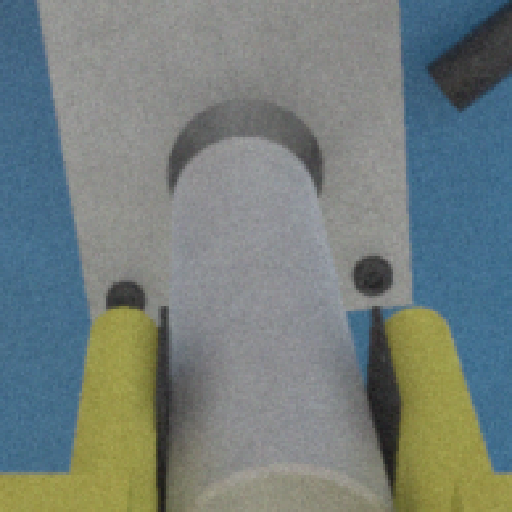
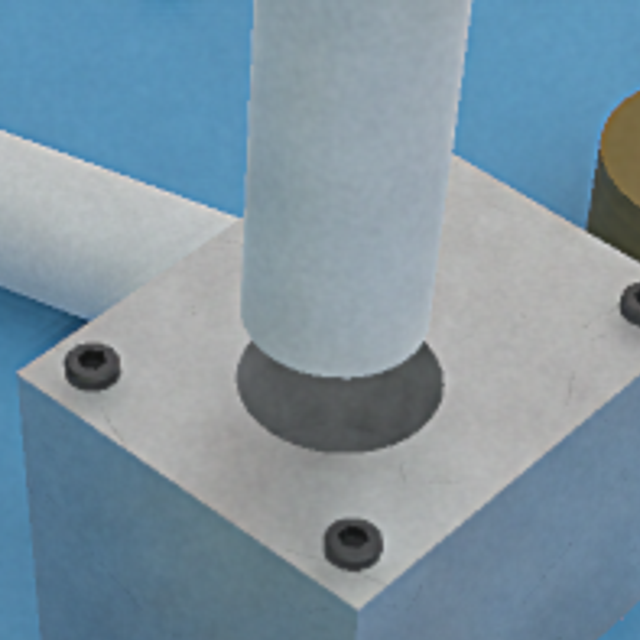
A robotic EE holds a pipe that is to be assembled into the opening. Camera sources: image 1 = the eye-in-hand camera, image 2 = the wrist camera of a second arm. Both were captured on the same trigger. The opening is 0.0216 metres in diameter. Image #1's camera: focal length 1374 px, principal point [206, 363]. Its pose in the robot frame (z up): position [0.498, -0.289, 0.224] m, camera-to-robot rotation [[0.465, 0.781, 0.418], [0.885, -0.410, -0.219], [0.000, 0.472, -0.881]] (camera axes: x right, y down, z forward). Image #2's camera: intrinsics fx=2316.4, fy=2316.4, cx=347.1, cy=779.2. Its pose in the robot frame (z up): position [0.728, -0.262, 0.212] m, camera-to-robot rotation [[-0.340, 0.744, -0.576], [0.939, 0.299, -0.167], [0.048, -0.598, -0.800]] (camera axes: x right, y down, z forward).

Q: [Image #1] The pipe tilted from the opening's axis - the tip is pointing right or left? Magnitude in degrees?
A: left, 0.9°
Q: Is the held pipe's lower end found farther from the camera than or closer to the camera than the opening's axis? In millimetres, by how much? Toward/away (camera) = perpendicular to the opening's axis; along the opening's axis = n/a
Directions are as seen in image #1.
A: farther, 0.9 mm
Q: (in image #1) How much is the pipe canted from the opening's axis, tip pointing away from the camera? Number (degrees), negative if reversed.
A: +1.0
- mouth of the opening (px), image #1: [245, 174]
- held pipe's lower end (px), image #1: [244, 206]
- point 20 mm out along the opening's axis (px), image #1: [249, 230]
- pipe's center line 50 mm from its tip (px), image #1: [264, 384]
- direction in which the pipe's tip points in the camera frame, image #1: [-0.01, -0.46, 0.89]
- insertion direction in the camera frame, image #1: [0.00, -0.47, 0.88]
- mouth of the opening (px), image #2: [340, 379]
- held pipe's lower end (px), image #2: [335, 311]
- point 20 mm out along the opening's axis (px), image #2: [349, 226]
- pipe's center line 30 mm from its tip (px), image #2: [357, 57]
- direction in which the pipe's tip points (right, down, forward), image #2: [-0.07, 0.60, 0.80]
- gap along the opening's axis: 9.5 mm
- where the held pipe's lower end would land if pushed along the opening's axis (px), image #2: [331, 381]
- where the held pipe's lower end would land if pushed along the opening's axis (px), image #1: [242, 180]
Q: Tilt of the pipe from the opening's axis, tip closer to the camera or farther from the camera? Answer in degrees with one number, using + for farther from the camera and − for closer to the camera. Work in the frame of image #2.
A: -0.1
